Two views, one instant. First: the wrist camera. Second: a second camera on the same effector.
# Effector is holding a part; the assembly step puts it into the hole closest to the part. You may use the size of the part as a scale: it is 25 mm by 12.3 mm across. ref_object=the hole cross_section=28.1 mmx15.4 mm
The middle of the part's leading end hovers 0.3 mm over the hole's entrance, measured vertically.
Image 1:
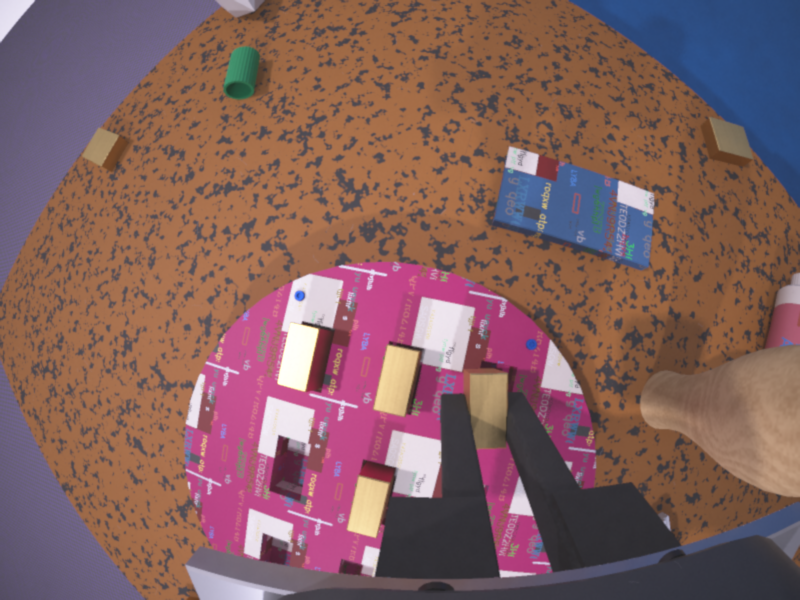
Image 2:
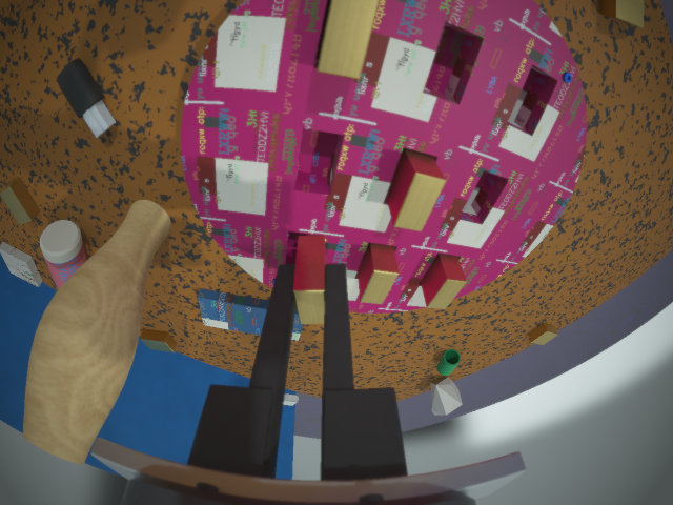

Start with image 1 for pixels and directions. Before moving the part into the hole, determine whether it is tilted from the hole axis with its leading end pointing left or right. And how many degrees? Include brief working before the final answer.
Leading end at (478, 399)
30 mm back along its center line: (487, 410)
If it were straight, that would be at (488, 409)
The difference has a component of 1.0 px left
At about 2.98 px/mm, that's 1.0 / 2.98 = 0.3 mm
Its rear end leans asin(0.3 / 30) = 1° that way, so its leading end points right
So: right, 1 degree
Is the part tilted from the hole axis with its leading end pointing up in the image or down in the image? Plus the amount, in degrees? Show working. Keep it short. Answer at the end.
Leading end at (478, 399)
30 mm back along its center line: (487, 410)
If it were straight, that would be at (488, 409)
The difference has a component of 0.8 px down in the image
At about 2.96 px/mm, that's 0.8 / 2.96 = 0.3 mm
Its rear end leans asin(0.3 / 30) = 1° that way, so its leading end points up in the image
So: up, 1 degree
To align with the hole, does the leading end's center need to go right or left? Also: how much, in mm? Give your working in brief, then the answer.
Leading end at (478, 399), hole at (492, 397)
Gap along the axis ≈ 0.3 mm
Pushed straight in, it lands at (478, 399)
Its miss has a component of 14.4 px left
Scale that way ≈ 2.41 px/mm
Offset = 14.4 / 2.41 = 6.0 mm
So: right, 6.0 mm
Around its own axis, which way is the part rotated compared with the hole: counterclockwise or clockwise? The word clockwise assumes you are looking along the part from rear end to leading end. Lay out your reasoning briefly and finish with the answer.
Across its leading end, its midline runs from (464, 399) to (492, 398)
Matched to the hole, that would run from (464, 396) to (491, 401)
So it's rolled about 12° counterclockwise
So: counterclockwise
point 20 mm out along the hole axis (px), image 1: (500, 403)
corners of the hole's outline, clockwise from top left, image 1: (481, 360), (517, 367), (502, 433), (466, 426)
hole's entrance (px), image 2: (301, 254)
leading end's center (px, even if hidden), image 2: (313, 253)
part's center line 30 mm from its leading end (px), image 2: (311, 302)
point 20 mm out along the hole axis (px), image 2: (298, 285)
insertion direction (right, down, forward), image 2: [0.00, -0.72, 0.69]
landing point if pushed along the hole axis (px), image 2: (313, 252)
